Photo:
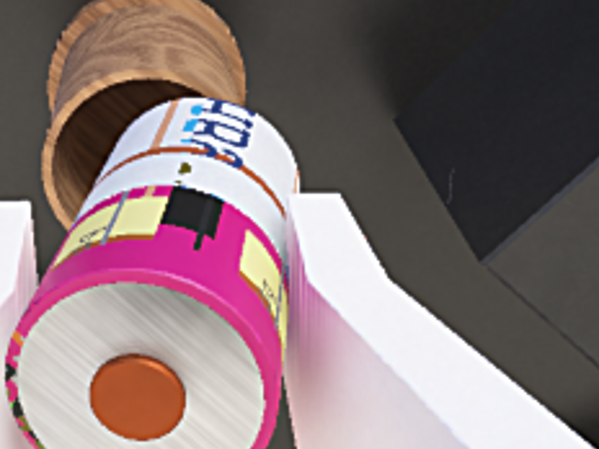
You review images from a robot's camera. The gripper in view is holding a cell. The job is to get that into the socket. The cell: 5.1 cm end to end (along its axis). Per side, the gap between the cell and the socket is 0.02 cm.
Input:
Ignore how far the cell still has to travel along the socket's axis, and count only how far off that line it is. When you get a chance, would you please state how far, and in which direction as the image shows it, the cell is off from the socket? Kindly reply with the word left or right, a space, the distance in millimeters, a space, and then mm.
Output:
right 7.3 mm
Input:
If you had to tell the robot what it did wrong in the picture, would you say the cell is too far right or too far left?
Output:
I'd say it's too far right.
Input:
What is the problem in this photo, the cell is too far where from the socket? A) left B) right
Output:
B
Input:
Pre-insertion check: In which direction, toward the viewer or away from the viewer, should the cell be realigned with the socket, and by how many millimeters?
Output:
Toward the viewer, 1.3 mm
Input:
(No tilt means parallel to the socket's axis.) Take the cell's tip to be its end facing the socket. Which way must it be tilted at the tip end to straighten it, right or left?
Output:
left
